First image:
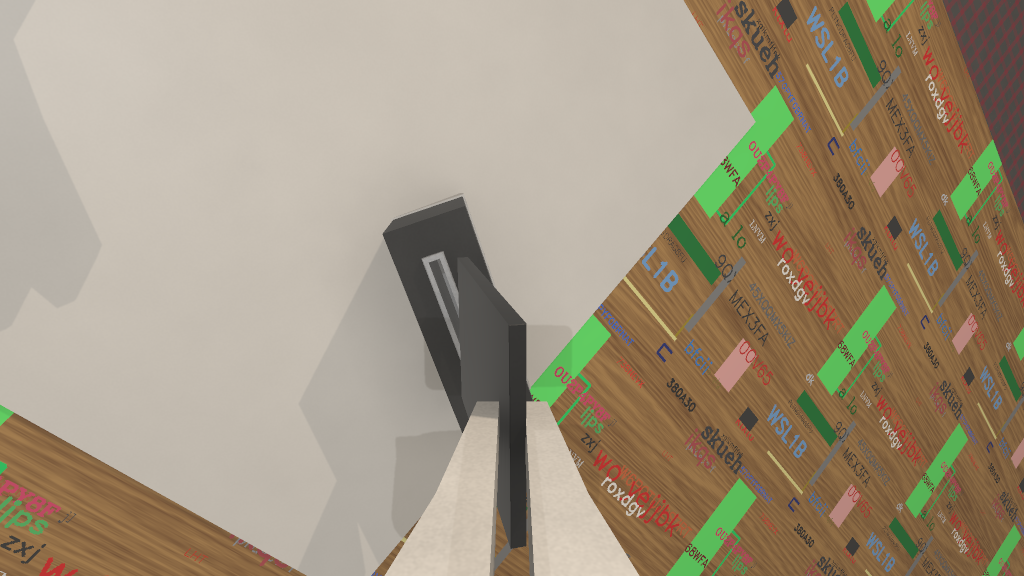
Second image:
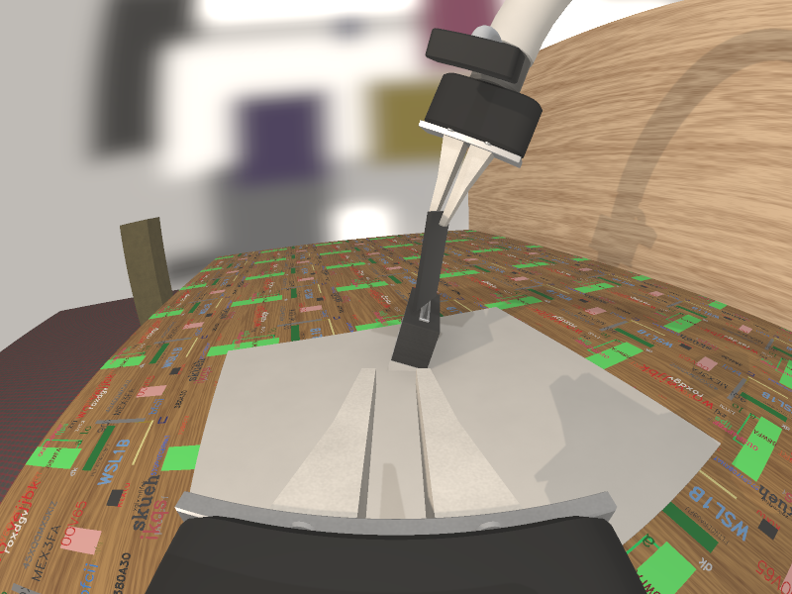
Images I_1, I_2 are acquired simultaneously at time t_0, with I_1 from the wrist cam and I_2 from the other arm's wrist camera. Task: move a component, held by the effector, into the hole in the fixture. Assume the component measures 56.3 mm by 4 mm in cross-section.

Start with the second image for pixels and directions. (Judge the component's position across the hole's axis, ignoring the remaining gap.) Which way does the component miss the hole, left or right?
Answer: left
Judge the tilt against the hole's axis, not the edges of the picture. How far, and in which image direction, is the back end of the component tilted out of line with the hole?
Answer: 7° to the left
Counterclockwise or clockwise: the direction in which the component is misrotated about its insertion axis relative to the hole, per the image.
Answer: clockwise
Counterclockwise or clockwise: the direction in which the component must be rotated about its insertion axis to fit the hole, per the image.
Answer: counterclockwise
